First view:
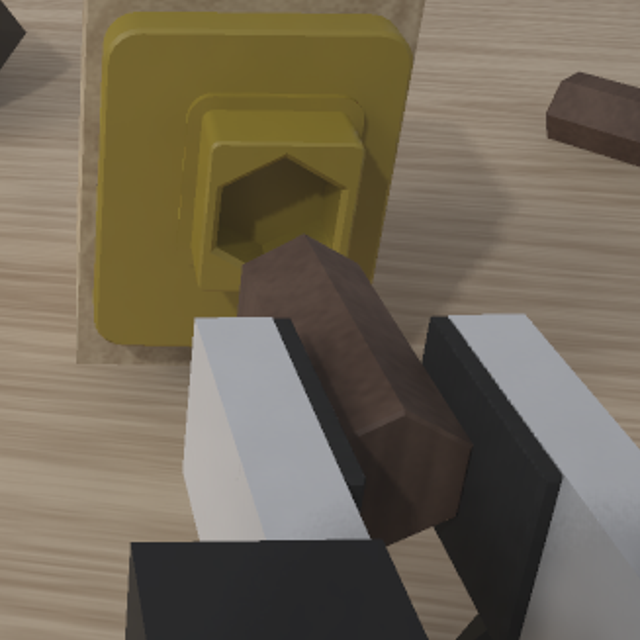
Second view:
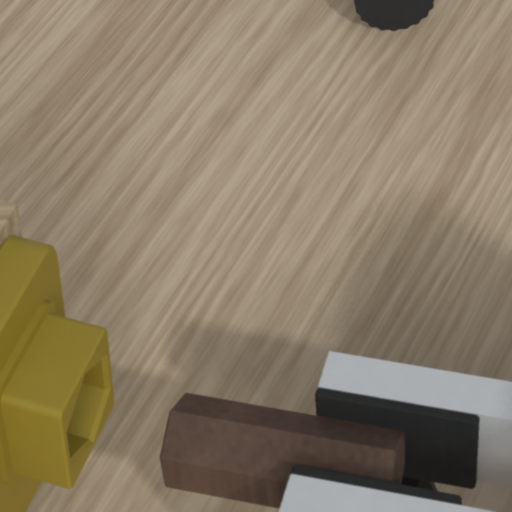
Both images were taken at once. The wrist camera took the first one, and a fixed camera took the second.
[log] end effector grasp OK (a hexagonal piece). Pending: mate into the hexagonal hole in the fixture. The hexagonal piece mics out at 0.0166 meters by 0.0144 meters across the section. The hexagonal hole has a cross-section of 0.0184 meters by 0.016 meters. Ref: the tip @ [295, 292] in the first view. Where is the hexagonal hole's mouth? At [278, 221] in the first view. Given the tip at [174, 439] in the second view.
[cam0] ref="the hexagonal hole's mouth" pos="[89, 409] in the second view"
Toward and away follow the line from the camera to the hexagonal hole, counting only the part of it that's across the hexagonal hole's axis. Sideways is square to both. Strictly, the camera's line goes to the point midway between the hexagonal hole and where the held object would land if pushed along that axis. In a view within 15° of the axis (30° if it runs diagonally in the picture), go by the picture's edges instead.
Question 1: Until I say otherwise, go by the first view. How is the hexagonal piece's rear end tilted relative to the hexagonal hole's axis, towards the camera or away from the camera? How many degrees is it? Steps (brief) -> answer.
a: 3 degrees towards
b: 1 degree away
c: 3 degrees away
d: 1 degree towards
Tip at [295, 292]
30 mm back along its center line: [363, 427]
If it were straight, that would be at [342, 445]
The difference has a component of 10.3 px towards the camera
At about 7.53 px/mm, that's 10.3 / 7.53 = 1.4 mm
Its rear end leans asin(1.4 / 30) = 3° that way, so its tip points away from the camera
So: a

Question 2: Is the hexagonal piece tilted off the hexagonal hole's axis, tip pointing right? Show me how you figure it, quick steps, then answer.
Tip at [295, 292]
30 mm back along its center line: [363, 427]
If it were straight, that would be at [342, 445]
The difference has a component of 25.4 px right
At about 10.01 px/mm, that's 25.4 / 10.01 = 2.5 mm
Its rear end leans asin(2.5 / 30) = 5° that way, so its tip points left
So: No

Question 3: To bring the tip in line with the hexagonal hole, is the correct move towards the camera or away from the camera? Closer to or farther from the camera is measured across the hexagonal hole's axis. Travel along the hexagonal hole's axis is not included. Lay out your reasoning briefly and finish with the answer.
The first view: tip at [295, 292], hexagonal hole at [278, 221]
The second view: tip at [174, 439], hexagonal hole at [89, 409]
Let g be the gap along the axis, d the offset away from the first view's camera, and s the offset to the right in the first view
s ≈ -0.6 mm
In the first view it looks 9.1 mm out along the axis: 0.5 g + 0.87 d = 9.1
In the second view it looks 15.5 mm out along the axis: 0.96 g + 0.28 d + 0.06 s = 15.5
Solving: g = 15.8 mm, d = 1.4 mm
So: Towards
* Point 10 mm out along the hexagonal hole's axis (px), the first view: [290, 258]
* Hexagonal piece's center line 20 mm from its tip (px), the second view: [285, 459]
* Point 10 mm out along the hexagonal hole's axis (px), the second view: [142, 424]
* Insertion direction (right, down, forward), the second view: [-0.95, -0.24, 0.19]
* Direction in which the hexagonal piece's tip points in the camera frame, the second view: [-0.97, -0.14, 0.20]
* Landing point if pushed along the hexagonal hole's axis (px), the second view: [89, 415]
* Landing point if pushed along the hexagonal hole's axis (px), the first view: [277, 232]
